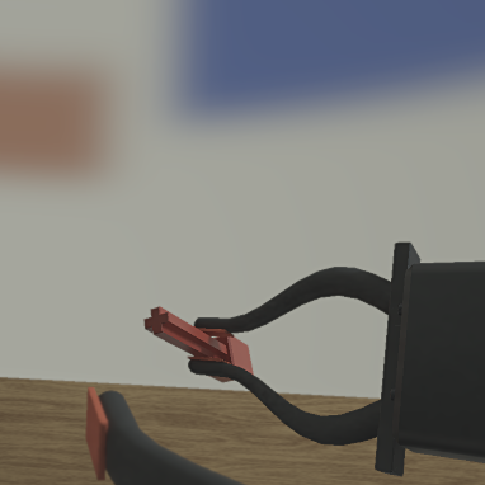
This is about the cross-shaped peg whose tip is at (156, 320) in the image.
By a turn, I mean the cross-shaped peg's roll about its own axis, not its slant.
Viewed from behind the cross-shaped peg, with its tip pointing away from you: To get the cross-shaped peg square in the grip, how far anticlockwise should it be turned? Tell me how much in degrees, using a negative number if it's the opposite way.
18

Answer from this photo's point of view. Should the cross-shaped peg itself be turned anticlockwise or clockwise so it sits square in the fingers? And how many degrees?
Clockwise, 18°
